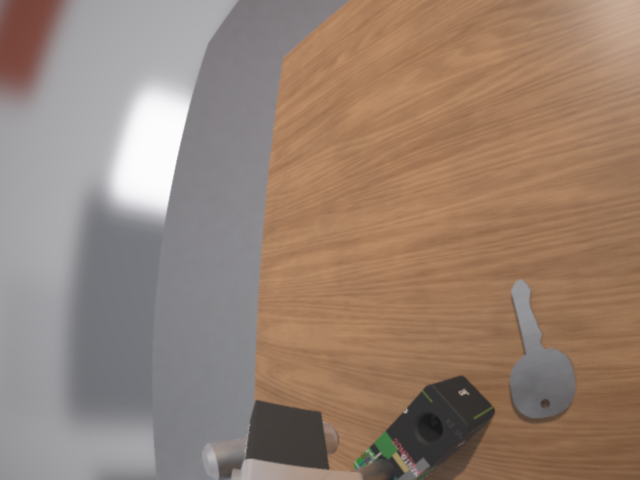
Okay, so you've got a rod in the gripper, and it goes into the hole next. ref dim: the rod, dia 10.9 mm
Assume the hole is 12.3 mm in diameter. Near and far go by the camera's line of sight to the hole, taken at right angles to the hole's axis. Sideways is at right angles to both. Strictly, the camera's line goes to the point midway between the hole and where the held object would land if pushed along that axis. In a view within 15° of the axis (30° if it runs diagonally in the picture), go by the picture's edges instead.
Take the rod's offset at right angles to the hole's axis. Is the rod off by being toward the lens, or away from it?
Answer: Away from the lens, 4.8 mm.

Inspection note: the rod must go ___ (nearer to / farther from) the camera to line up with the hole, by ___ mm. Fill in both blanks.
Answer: Nearer to, 4.8 mm

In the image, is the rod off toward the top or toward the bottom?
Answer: Top

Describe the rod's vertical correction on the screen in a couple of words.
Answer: Move it down

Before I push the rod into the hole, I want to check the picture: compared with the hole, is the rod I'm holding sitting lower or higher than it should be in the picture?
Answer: higher

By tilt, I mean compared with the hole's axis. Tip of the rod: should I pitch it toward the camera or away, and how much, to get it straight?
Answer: Away, 6°

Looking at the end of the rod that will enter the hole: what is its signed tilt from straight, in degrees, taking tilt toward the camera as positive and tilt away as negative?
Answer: 6°
